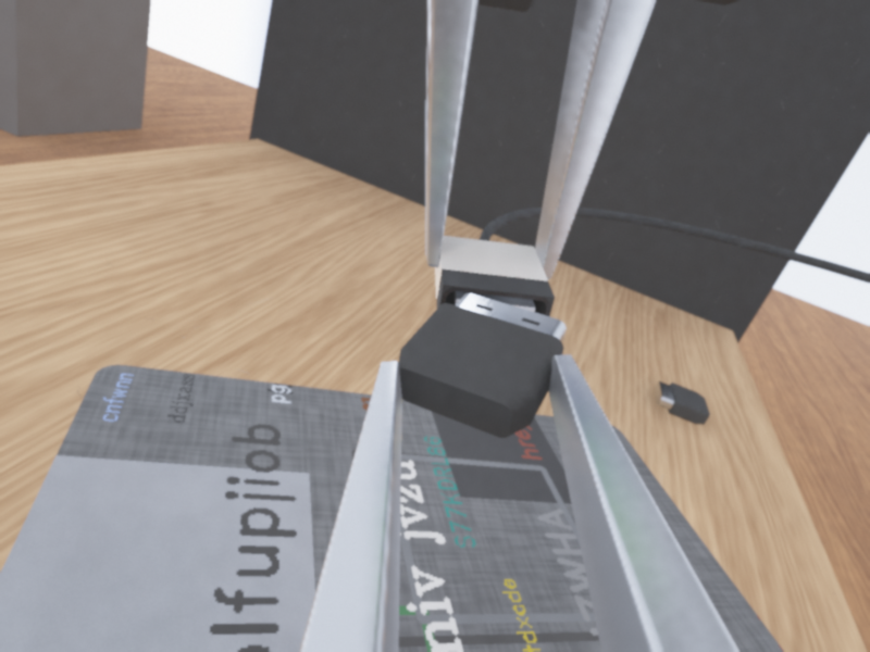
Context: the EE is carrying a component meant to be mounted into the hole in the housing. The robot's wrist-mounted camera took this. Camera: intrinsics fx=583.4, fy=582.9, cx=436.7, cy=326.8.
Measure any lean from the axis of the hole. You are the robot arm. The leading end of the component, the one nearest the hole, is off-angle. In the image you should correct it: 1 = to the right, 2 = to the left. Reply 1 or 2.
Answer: 2
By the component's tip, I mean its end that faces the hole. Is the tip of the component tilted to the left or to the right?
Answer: The tip is tilted to the right.
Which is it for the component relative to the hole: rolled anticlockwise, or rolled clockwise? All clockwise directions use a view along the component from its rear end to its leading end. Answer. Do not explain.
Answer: anticlockwise
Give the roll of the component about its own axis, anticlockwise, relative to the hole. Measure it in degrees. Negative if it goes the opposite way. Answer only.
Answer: 6
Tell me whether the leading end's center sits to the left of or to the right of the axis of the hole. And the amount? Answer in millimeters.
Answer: 3.7 mm right
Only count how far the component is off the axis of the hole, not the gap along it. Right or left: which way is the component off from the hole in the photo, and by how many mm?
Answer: Right, 3.7 mm
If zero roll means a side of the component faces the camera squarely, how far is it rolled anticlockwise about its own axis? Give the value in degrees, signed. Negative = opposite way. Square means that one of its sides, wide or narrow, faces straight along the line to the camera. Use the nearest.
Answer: 23
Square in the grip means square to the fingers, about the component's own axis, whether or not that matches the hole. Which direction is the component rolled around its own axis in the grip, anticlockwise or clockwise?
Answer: clockwise
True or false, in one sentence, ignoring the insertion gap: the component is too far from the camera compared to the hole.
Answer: False, it is not too far from the camera.
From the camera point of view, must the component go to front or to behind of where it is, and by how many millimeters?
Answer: To behind, 3.8 mm
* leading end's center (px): (512, 317)
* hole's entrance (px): (495, 308)
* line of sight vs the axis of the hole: 30°
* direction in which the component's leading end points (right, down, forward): [0.46, -0.54, 0.71]
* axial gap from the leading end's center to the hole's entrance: 13.4 mm
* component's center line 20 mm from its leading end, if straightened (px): (524, 361)
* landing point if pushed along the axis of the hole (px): (505, 293)
